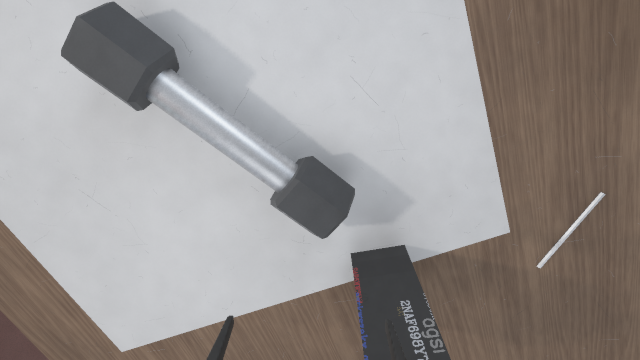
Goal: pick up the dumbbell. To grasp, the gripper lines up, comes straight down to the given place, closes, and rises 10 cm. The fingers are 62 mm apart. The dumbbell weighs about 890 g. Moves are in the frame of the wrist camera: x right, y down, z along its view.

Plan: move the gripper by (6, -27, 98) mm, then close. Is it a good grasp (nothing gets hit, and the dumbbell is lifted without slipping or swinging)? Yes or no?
No
